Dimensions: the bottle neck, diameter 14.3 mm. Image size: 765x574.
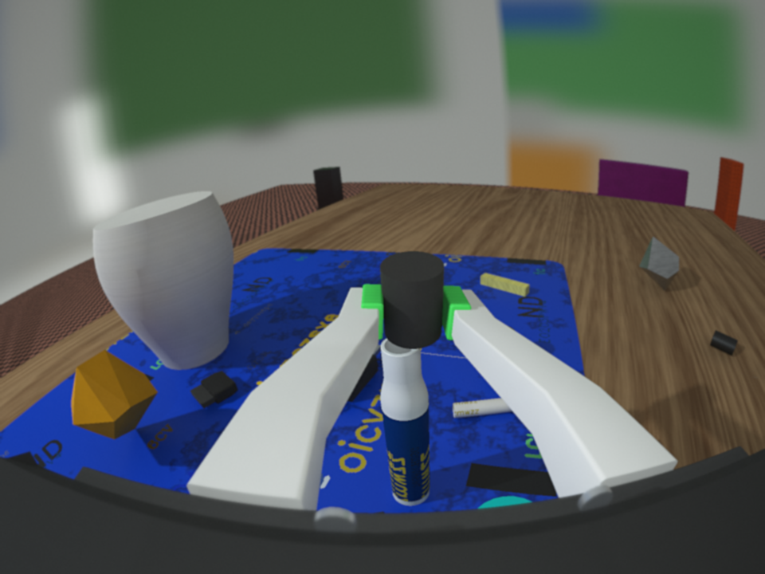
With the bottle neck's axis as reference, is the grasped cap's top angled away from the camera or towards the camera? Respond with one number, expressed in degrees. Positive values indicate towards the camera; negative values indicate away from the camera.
6.3

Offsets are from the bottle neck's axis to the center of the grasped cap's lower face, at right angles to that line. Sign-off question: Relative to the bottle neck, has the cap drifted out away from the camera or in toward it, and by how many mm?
In toward the camera, 4.3 mm

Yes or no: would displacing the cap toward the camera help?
No

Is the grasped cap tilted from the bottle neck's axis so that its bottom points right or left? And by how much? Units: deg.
left, 1.9°

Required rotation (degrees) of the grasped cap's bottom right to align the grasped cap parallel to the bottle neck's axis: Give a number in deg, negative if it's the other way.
1.9
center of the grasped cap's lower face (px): (413, 330)
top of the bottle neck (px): (400, 344)
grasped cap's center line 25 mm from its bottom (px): (412, 266)
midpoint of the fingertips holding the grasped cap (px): (411, 301)
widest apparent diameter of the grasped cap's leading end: 57 px
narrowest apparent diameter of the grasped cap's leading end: 35 px
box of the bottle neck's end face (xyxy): [380, 333, 420, 356]
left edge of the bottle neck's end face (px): (380, 345)
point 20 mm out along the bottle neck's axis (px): (396, 295)
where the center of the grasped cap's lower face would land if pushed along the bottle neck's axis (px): (414, 350)
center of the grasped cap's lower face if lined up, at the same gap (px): (398, 325)
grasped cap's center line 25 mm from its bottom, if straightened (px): (408, 262)
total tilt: 6.6°
